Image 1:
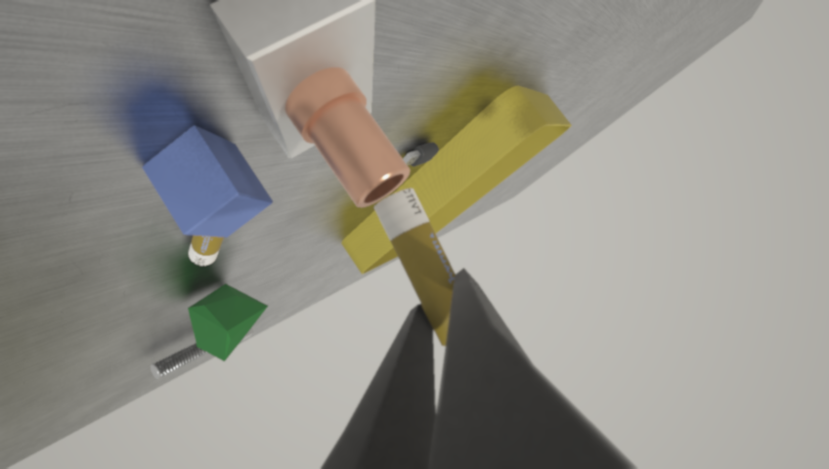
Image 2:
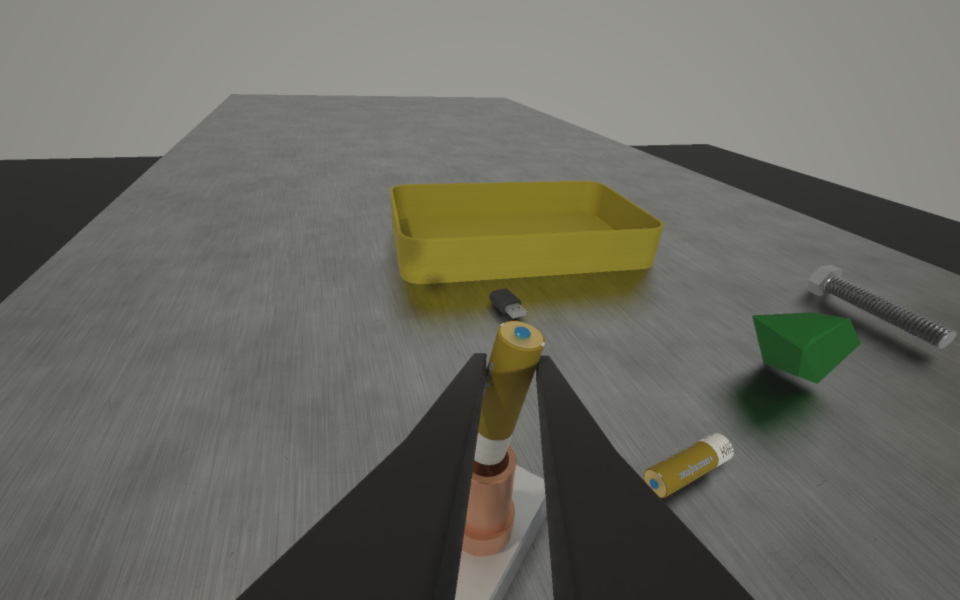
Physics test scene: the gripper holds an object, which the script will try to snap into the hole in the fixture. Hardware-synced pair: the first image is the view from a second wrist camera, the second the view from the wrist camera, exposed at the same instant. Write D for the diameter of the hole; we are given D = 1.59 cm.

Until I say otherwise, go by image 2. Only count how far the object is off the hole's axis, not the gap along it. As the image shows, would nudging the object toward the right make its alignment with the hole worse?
No
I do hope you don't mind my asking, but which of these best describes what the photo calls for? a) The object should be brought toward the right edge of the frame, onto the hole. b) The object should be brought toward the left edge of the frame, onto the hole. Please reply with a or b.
a
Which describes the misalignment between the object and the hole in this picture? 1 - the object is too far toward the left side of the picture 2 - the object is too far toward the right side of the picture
1
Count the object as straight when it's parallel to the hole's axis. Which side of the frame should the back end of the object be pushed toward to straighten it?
Left
